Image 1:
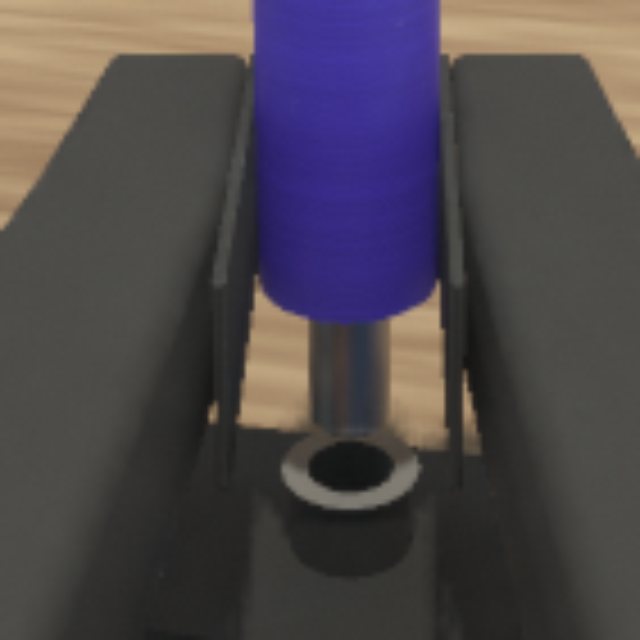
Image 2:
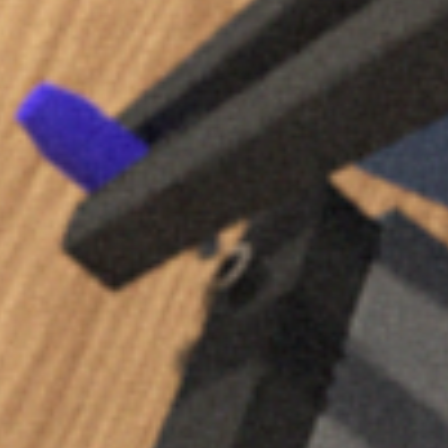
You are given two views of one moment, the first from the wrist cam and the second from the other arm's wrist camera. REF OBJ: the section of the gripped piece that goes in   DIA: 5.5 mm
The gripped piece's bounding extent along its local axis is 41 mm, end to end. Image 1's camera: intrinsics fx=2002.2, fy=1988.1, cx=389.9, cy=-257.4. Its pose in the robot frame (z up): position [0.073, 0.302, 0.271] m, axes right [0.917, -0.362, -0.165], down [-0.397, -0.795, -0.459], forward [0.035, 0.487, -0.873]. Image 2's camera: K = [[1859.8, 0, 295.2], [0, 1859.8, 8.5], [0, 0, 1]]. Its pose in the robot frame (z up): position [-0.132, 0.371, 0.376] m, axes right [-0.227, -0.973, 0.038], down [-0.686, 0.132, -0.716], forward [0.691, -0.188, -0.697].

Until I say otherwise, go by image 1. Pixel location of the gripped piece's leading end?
[350, 422]
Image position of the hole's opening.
[350, 467]
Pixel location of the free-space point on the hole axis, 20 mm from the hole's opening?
[348, 202]
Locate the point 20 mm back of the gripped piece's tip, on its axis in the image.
[347, 153]
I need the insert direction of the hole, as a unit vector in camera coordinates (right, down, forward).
[0.00, 0.97, 0.25]
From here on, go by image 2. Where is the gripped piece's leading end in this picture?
[214, 253]
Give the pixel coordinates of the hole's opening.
[229, 266]
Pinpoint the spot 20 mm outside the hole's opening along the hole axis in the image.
[142, 193]
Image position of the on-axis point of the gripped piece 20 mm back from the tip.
[126, 179]
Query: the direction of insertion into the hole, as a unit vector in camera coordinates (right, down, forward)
[0.69, 0.64, 0.32]
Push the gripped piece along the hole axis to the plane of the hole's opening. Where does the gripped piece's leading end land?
[230, 266]
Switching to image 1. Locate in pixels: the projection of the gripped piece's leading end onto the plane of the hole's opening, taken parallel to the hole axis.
[350, 469]
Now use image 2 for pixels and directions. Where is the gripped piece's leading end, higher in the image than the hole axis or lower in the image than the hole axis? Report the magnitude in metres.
0.0002 m higher
